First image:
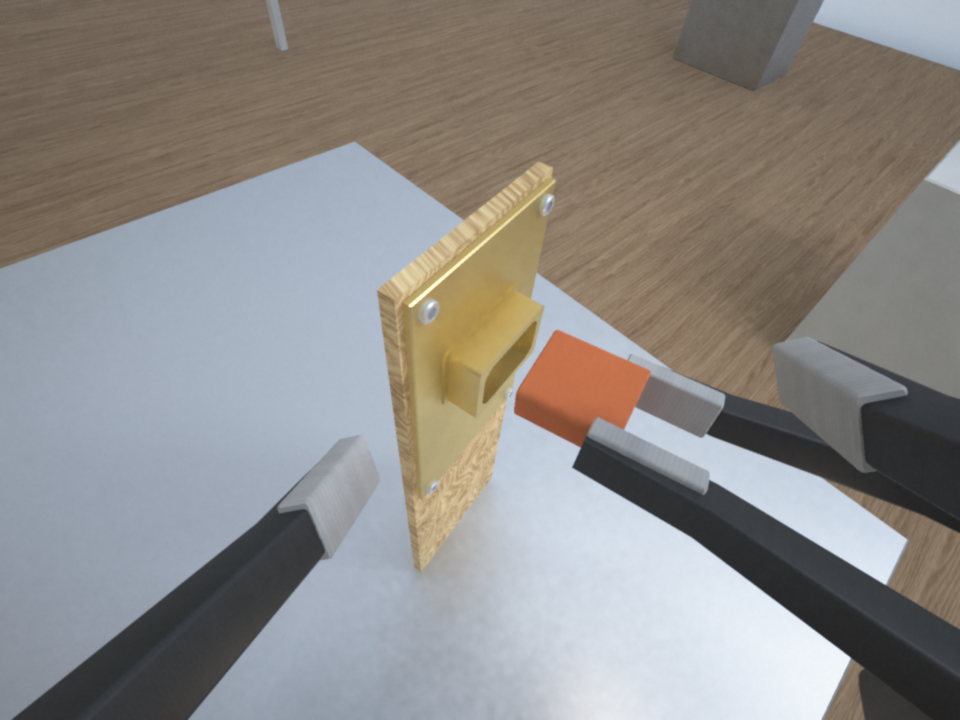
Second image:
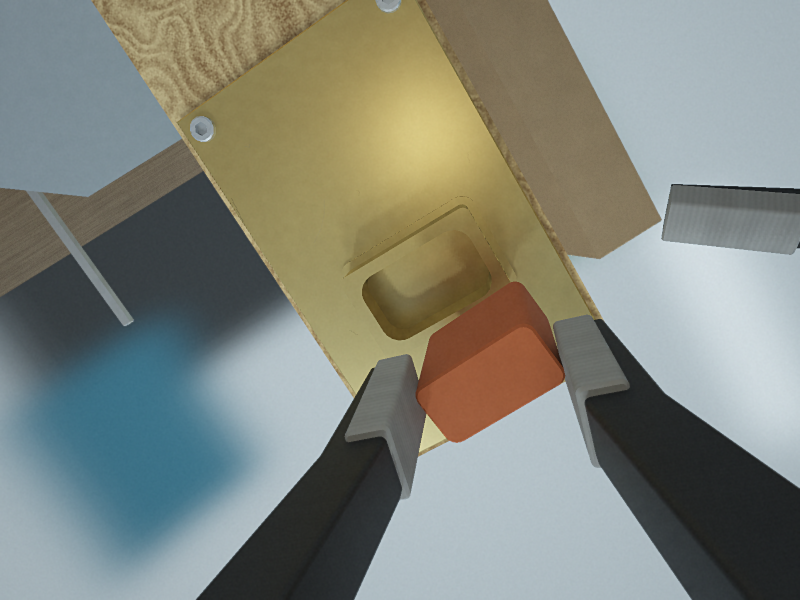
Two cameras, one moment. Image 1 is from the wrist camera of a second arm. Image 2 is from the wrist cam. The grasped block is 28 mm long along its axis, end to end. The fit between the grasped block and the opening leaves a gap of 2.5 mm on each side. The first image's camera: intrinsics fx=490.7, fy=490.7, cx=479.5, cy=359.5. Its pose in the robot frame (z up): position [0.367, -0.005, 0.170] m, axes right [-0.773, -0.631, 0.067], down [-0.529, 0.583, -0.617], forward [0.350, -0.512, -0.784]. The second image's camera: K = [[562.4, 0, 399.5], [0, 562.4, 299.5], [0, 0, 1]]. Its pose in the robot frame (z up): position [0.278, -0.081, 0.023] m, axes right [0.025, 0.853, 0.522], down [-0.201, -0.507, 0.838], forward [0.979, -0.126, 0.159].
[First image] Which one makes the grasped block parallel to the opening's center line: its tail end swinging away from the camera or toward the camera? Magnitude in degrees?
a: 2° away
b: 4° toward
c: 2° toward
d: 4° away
c
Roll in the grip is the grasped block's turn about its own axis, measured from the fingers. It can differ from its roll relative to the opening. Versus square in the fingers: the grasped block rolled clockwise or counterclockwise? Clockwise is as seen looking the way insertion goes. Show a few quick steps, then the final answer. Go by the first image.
Across its leading end, its midline runs from (514, 403) to (553, 340)
Square in the fingers, that would run from (517, 392) to (550, 351)
So it's rolled about 21° counterclockwise
=> counterclockwise
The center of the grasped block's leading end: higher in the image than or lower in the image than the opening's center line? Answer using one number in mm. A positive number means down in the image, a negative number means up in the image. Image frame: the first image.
-1.5
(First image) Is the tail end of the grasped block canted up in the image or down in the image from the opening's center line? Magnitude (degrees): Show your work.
Leading end at (535, 370)
20 mm back along its center line: (600, 402)
If it were straight, that would be at (597, 406)
The difference has a component of 5.7 px up in the image
At about 3.68 px/mm, that's 5.7 / 3.68 = 1.5 mm
Its tail end leans asin(1.5 / 20) = 4° that way, so its leading end points down in the image
=> up, 4°
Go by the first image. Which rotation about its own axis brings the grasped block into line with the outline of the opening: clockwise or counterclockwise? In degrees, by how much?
clockwise, 6°
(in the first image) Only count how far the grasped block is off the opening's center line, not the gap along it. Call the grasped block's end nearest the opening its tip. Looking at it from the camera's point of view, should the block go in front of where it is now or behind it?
behind
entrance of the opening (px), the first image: (510, 362)
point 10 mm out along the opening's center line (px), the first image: (536, 377)
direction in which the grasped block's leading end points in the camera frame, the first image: [-0.86, -0.42, 0.29]
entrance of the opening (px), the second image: (425, 286)
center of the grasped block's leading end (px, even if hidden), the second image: (487, 331)
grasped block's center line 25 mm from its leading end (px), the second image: (488, 378)
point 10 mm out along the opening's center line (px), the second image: (424, 296)
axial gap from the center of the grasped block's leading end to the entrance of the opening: 11.9 mm
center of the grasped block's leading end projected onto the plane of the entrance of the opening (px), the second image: (484, 317)
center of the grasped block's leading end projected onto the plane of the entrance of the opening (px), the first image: (500, 350)
